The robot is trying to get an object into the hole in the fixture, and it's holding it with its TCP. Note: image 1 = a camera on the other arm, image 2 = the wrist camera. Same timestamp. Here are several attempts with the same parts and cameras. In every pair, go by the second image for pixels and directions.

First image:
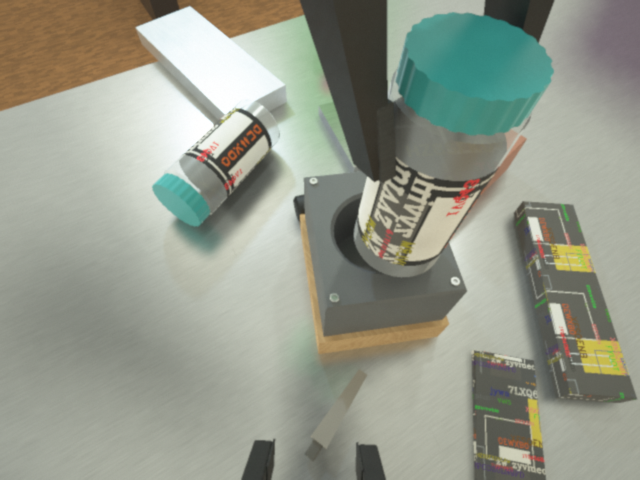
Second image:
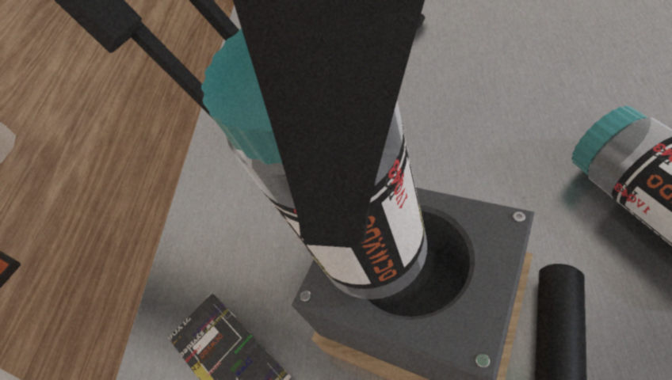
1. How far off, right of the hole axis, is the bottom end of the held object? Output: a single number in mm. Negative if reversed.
-13
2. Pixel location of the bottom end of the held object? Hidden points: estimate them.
x=373, y=249
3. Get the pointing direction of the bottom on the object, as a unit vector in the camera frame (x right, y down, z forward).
[0.27, 0.53, 0.80]
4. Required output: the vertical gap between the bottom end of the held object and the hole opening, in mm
9

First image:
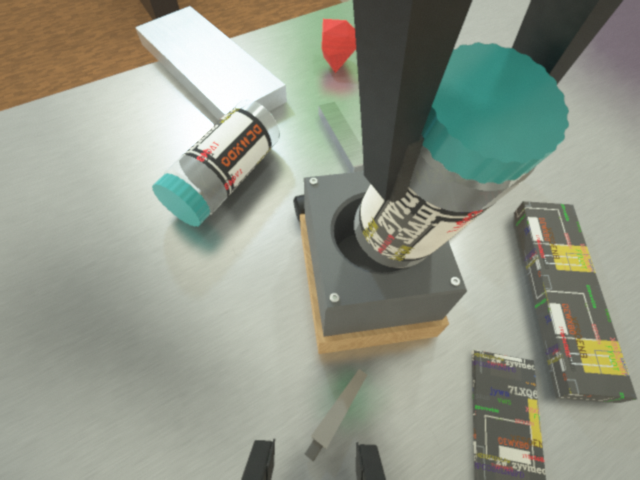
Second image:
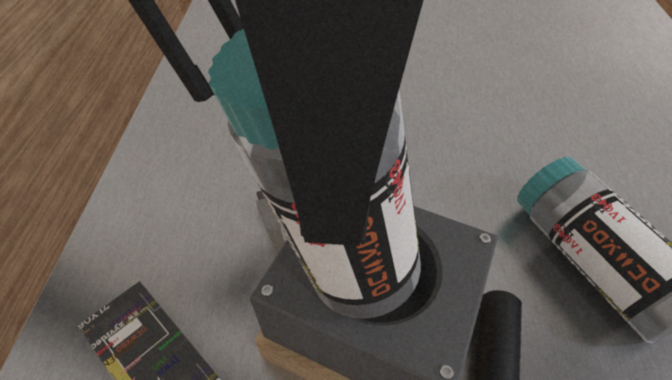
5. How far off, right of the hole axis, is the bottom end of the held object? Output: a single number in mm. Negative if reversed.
-5
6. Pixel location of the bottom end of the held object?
x=365, y=268
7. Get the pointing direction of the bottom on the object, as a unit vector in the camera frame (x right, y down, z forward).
[0.21, 0.63, 0.75]
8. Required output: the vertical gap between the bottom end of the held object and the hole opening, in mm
5

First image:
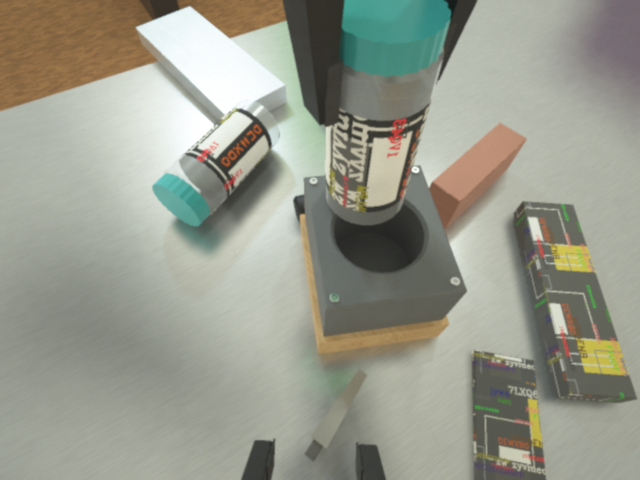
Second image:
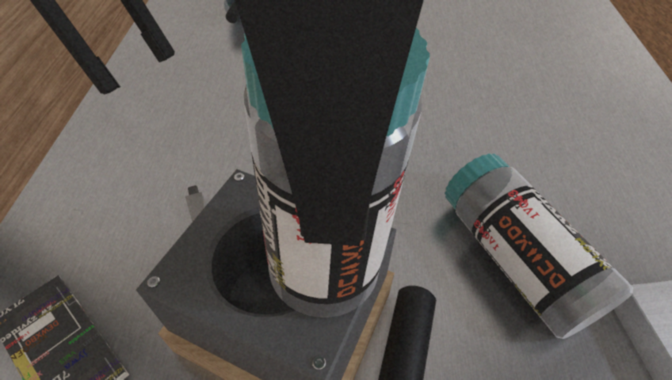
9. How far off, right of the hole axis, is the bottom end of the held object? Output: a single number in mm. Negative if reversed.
22
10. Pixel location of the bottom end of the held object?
x=323, y=267
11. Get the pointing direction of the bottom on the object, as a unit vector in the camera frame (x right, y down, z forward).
[-0.05, 0.64, 0.77]
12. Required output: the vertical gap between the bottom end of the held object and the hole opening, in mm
2

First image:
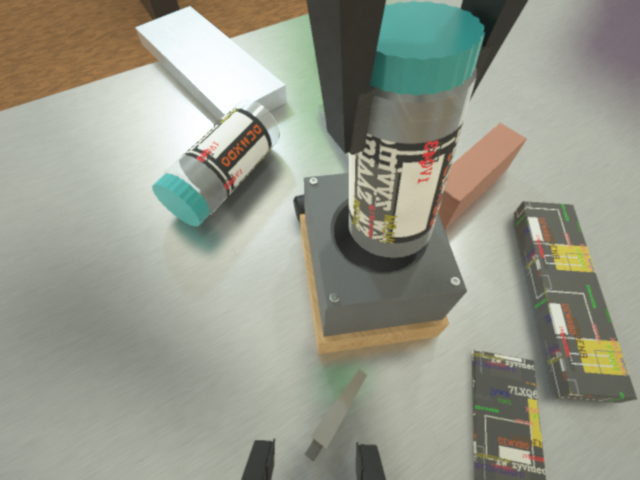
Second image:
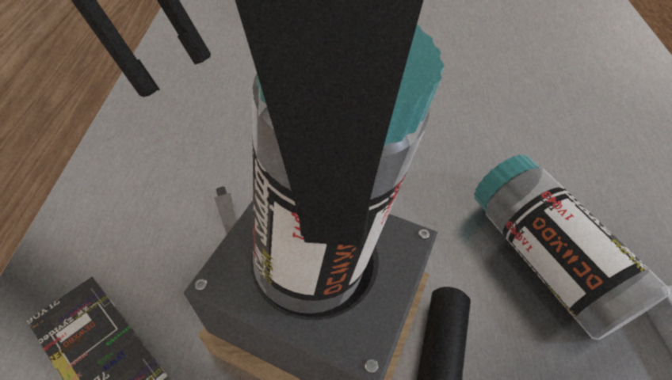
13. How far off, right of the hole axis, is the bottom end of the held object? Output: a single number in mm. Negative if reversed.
-3
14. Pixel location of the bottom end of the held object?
x=308, y=263
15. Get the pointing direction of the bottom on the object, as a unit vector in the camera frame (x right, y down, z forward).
[-0.15, 0.61, 0.78]
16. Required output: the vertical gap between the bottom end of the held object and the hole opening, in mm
4

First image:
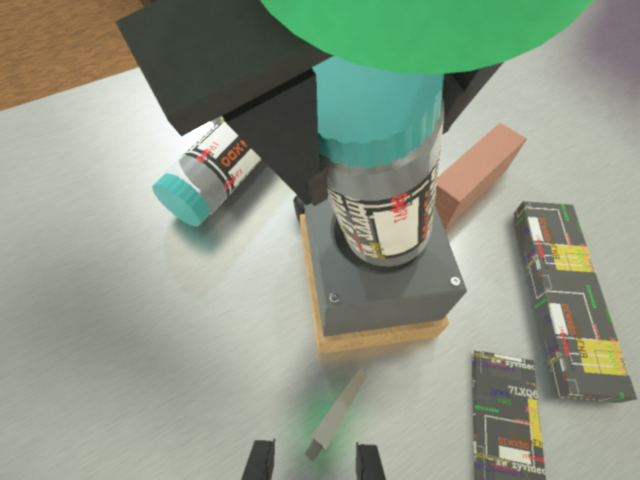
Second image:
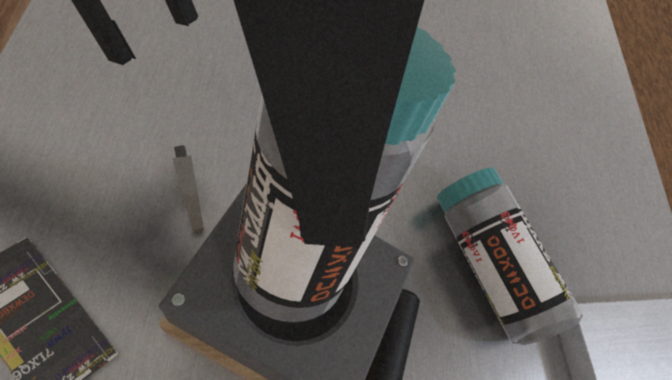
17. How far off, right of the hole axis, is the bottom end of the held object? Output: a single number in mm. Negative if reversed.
-5
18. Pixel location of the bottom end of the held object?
x=289, y=271
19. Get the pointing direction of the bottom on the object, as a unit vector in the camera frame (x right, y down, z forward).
[-0.26, 0.65, 0.72]
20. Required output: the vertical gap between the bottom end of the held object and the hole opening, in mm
10

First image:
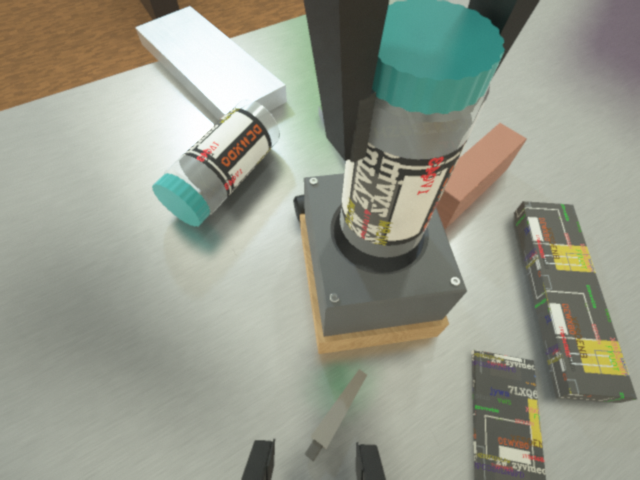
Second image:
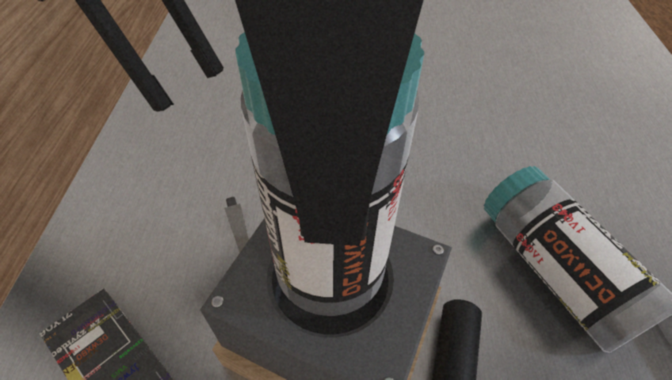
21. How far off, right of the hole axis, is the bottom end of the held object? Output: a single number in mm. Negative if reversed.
0
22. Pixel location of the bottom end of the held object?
x=330, y=266
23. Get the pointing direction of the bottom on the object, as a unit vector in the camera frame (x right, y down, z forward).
[-0.01, 0.63, 0.78]
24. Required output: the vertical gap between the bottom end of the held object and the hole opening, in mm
8
